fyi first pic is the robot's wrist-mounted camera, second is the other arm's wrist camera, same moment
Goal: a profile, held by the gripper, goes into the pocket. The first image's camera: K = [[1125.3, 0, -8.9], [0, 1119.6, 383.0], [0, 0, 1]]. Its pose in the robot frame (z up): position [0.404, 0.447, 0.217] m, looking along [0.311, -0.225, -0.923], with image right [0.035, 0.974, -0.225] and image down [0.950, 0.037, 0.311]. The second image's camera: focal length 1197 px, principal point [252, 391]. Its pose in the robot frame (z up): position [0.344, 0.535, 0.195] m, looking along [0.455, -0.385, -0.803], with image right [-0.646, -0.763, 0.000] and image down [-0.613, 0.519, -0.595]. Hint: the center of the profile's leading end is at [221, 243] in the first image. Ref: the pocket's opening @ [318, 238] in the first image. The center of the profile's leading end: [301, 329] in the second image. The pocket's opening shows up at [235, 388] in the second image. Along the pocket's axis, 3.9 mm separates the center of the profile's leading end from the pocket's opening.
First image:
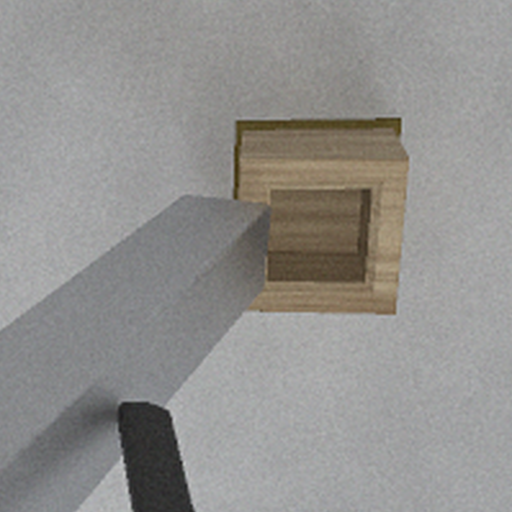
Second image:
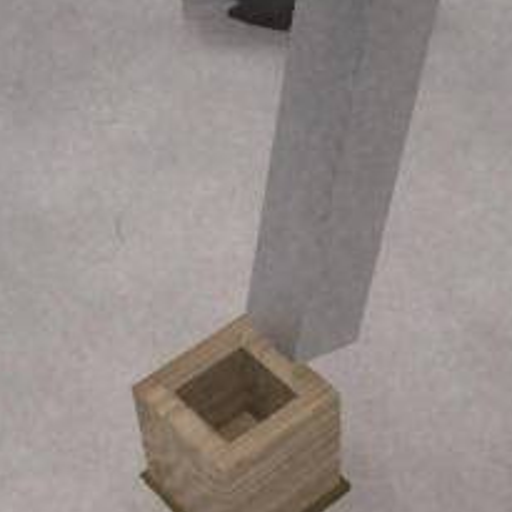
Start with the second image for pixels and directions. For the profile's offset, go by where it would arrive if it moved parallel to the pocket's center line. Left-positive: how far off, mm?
-12.1 mm
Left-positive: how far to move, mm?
12.1 mm
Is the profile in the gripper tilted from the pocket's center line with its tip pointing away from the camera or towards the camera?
towards
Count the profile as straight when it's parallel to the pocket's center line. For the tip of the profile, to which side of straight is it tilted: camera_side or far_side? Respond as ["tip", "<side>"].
["tip", "camera_side"]
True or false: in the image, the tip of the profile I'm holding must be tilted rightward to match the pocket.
True
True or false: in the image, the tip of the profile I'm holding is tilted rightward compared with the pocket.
False
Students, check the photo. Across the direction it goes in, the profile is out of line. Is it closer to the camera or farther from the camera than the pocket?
Farther
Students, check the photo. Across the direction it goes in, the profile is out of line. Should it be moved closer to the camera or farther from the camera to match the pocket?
Closer
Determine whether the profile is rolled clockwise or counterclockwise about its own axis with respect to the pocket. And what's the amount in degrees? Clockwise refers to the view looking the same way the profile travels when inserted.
clockwise, 3°
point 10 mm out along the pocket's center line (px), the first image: [321, 255]
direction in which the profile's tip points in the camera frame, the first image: [0.45, -0.37, 0.82]
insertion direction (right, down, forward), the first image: [0.22, -0.38, 0.90]
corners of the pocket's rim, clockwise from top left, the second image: [171, 386], [241, 340], [299, 390], [229, 439]
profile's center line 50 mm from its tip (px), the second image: [354, 65]
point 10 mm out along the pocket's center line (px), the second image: [231, 350]
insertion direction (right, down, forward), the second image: [0.05, 0.64, 0.77]
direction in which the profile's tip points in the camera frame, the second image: [-0.13, 0.75, 0.65]
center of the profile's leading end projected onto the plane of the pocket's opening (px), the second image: [301, 344]
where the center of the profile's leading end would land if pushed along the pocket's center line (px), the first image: [222, 237]
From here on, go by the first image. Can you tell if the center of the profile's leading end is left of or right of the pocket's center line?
left
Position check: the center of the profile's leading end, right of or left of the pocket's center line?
left
